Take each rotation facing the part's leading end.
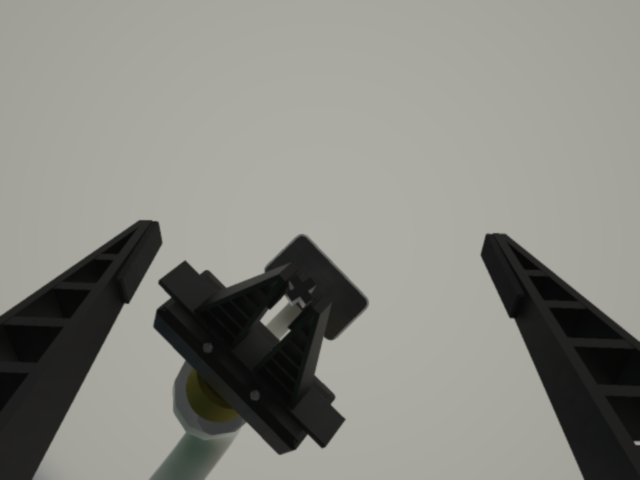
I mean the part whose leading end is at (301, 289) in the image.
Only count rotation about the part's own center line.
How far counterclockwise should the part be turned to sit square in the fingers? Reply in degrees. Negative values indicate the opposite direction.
+12
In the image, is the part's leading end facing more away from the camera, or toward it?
toward
